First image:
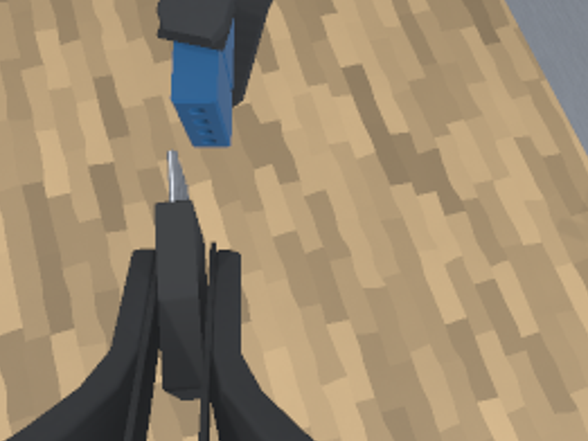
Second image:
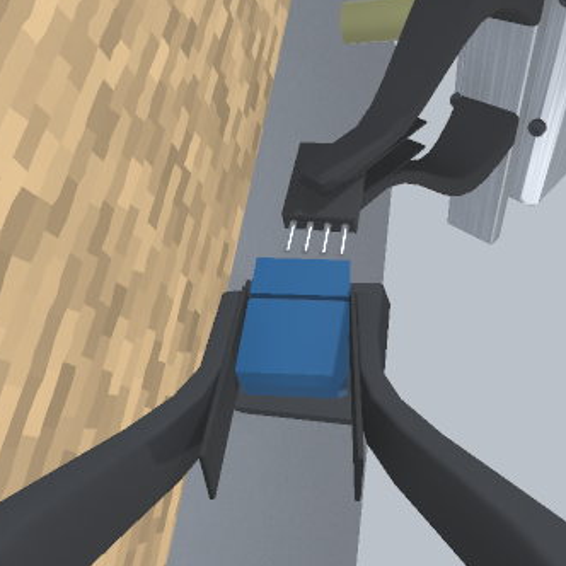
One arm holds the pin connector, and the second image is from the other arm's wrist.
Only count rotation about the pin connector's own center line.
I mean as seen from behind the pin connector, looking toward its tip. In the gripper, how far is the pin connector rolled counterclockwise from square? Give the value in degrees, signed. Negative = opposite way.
3.6
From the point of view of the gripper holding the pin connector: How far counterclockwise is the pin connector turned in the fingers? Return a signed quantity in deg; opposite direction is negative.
3.6
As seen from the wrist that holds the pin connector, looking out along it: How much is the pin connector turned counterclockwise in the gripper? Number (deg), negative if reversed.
3.6
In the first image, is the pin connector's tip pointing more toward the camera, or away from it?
Away
